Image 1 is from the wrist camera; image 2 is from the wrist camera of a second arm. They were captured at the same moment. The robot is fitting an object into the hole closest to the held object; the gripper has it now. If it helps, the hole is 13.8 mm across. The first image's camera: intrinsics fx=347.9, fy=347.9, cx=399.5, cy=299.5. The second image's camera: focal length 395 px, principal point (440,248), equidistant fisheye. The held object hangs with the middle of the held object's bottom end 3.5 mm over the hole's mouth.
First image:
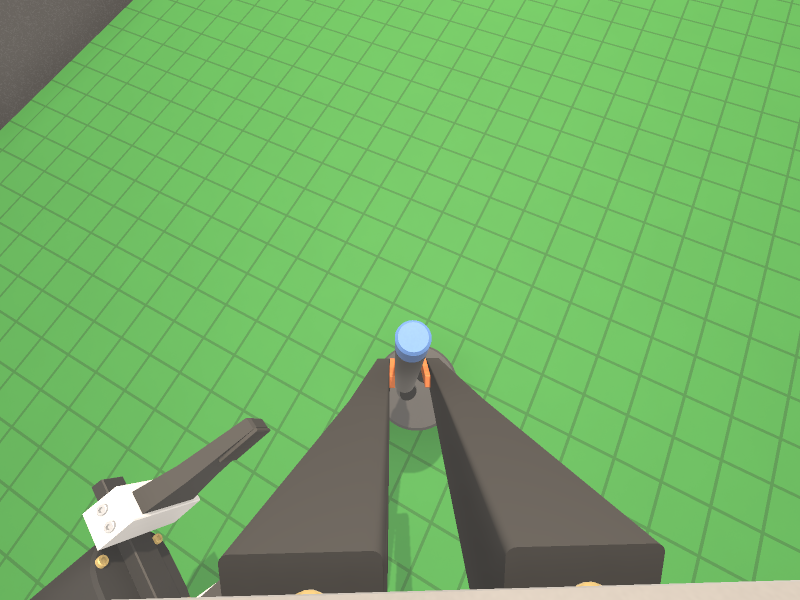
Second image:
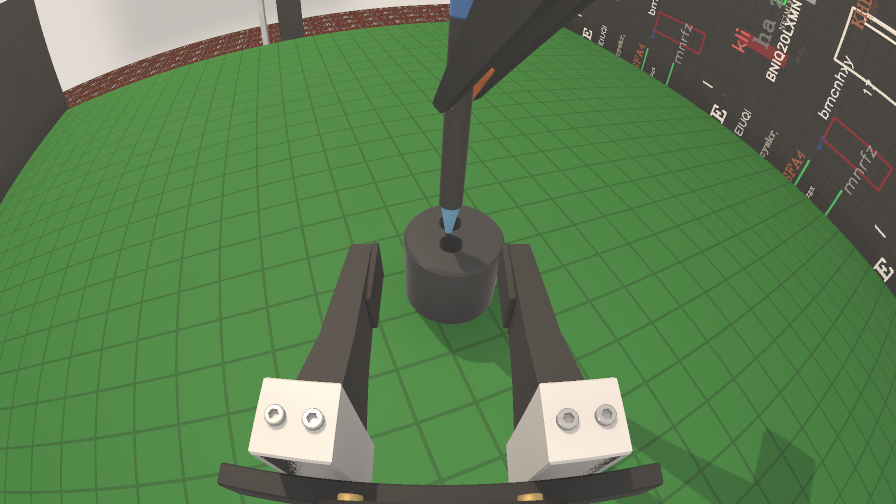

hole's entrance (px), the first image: (406,389)
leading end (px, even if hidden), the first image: (403,387)
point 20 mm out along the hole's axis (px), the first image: (405,387)
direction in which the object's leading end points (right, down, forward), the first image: [-0.01, 0.36, 0.93]
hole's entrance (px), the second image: (451,243)
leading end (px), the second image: (447,240)
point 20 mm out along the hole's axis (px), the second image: (453,217)
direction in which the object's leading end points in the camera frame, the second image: [-0.05, 0.75, 0.66]
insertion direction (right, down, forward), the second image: [-0.04, 0.69, 0.73]
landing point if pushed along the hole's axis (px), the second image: (447,244)
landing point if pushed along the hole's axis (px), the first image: (403,388)

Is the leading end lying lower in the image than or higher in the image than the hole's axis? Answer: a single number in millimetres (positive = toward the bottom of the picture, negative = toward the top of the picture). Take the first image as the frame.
-1.3

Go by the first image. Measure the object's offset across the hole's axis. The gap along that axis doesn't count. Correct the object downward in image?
Yes

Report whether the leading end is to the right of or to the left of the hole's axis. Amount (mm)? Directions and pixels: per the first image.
left, 1.8 mm

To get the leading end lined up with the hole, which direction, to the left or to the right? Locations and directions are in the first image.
right

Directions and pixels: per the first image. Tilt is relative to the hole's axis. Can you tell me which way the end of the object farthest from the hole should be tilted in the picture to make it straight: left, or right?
Left

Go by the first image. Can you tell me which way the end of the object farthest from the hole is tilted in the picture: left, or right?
Right

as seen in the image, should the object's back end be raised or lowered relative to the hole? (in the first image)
it should be lowered.

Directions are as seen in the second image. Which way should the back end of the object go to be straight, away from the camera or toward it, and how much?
Toward the camera, 5 degrees.
